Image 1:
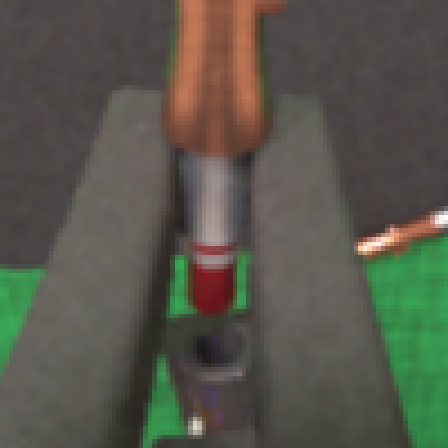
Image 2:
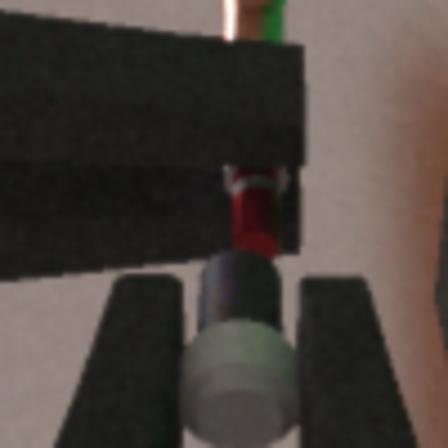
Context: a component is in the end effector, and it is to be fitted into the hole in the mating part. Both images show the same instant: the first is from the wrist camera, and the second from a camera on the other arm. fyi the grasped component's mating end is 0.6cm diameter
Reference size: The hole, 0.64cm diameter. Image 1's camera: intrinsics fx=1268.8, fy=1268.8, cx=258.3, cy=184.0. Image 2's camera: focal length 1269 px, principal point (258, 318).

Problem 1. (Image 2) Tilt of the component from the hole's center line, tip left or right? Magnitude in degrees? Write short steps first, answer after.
Tip at (256, 249)
30 mm back along its center line: (254, 90)
If it were straight, that would be at (255, 125)
The difference has a component of 1.2 px left
At about 7.24 px/mm, that's 1.2 / 7.24 = 0.2 mm
Its back end leans asin(0.2 / 30) = 0° that way
So: 0°
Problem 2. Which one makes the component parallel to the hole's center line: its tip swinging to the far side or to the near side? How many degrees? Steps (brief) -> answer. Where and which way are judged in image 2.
Tip at (256, 249)
30 mm back along its center line: (254, 90)
If it were straight, that would be at (255, 125)
The difference has a component of 36.9 px to the near side
At about 6.41 px/mm, that's 36.9 / 6.41 = 5.8 mm
Its back end leans asin(5.8 / 30) = 11° that way, so its tip points to the far side
So: 11° to the near side
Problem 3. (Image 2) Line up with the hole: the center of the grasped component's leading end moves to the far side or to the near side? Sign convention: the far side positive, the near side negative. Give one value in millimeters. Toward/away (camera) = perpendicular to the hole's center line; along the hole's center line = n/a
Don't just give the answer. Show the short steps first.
Image 2: tip at (256, 249), hole at (240, 281)
Image 1: tip at (211, 298), hole at (219, 346)
Let g be the gap along the axis, d the offset away from image 2's camera, and s the offset to the right in image 2
s ≈ 2.0 mm
In image 2 it looks 3.8 mm out along the axis: 0.6 g - 0.8 d + 0.01 s = 3.8
In image 1 it looks 5.7 mm out along the axis: 0.69 g + 0.16 d + 0.7 s = 5.7
Solving: g = 6.2 mm, d = 0.0 mm
So: 0.0
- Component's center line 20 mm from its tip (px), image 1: (215, 169)
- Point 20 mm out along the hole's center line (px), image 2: (241, 188)
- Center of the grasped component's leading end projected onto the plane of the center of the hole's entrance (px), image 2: (257, 281)
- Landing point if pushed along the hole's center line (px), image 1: (220, 334)
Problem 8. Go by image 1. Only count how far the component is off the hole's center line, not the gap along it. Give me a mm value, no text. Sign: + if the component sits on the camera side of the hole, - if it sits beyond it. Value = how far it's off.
-1.9
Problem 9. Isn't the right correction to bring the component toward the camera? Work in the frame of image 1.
Yes
